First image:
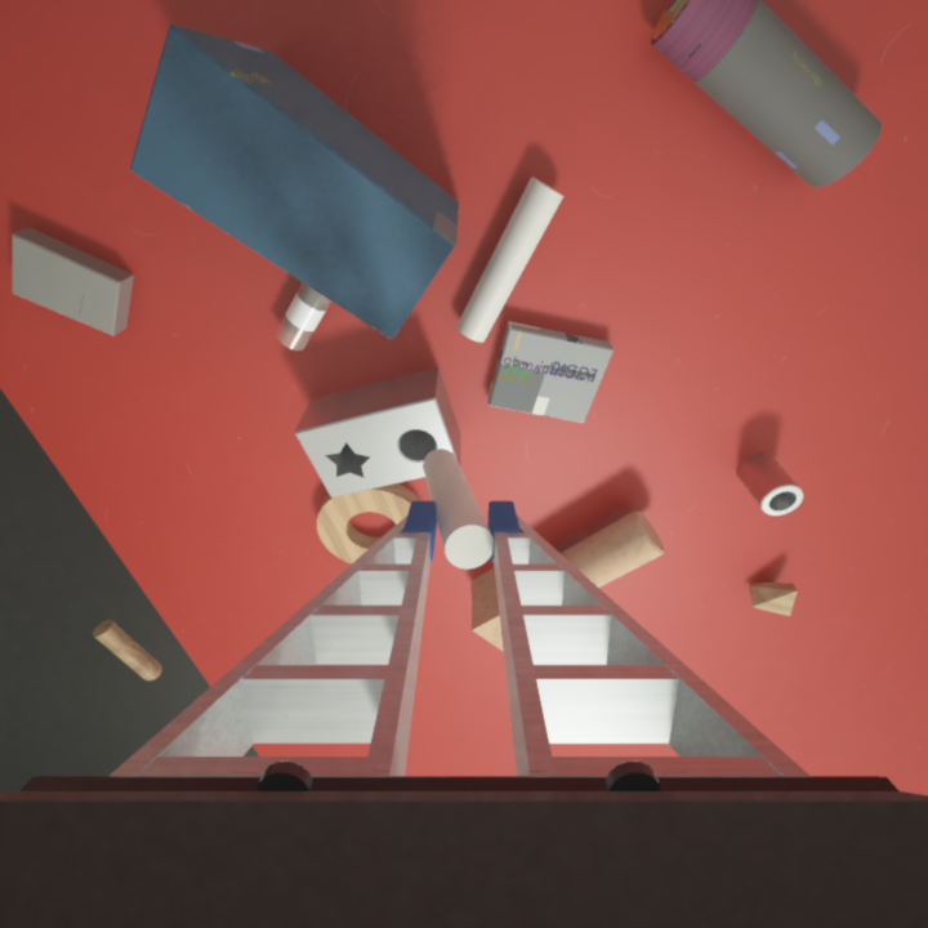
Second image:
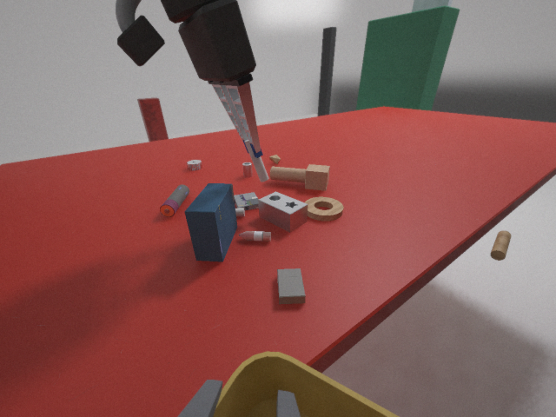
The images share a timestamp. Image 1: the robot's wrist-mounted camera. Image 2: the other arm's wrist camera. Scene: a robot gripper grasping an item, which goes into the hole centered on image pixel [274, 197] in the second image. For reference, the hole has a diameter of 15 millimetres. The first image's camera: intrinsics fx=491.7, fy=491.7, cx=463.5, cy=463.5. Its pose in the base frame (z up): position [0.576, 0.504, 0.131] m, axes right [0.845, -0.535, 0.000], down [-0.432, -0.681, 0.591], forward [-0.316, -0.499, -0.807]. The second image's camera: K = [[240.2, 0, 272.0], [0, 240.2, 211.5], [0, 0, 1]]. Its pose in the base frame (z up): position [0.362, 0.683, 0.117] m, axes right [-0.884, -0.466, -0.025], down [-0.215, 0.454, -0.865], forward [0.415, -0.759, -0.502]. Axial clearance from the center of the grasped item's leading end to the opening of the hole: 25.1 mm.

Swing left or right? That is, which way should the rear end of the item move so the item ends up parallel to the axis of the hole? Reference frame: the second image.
Right

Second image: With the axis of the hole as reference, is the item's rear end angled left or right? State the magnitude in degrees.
Left, 18°

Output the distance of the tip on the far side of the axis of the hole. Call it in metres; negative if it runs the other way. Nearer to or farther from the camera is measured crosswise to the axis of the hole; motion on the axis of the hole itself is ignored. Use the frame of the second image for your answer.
0.0049

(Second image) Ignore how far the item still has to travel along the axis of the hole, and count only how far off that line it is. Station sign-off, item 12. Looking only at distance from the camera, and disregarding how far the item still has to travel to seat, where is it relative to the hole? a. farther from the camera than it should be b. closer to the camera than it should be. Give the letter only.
a

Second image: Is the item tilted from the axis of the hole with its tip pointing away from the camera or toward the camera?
Toward

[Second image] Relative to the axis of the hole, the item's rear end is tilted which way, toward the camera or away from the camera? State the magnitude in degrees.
Away, 2°
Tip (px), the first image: (440, 465)
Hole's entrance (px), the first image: (417, 446)
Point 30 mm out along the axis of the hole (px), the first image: (410, 494)
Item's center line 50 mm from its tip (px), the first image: (465, 535)
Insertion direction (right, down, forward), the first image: [0.00, -0.59, 0.81]
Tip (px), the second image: (264, 179)
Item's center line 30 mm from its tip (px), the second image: (256, 159)
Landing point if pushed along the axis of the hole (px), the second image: (265, 196)
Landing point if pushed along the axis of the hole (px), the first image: (442, 427)

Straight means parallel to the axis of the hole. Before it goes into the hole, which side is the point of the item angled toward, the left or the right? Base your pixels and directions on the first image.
It's angled toward the left.
